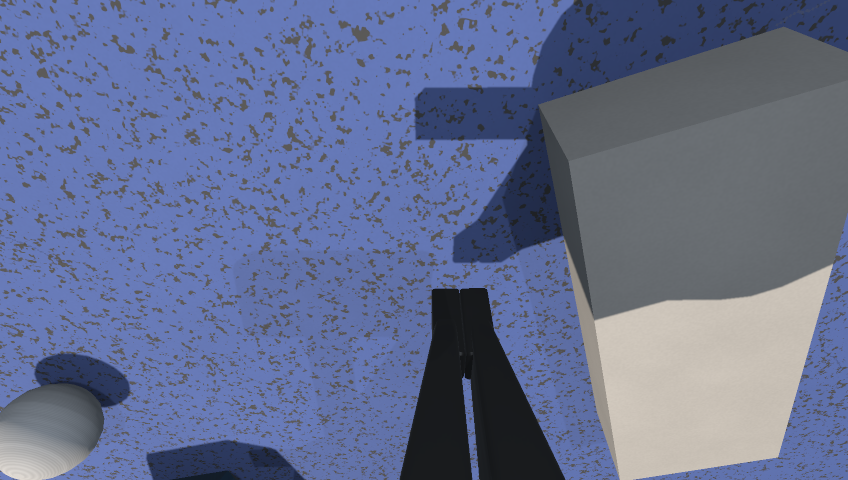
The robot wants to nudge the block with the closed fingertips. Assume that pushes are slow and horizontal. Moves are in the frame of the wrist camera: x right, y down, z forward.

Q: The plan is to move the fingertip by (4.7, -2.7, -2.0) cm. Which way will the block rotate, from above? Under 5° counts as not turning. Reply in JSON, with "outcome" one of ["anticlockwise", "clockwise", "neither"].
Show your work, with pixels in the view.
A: The push goes from (458, 300) to (670, 195).
In the view, it goes mostly right.
The center of mass is at (680, 314).
The push's line passes above the center of mass.
Pushing right, above the center of mass, turns it clockwise.
Answer: {"outcome": "clockwise"}
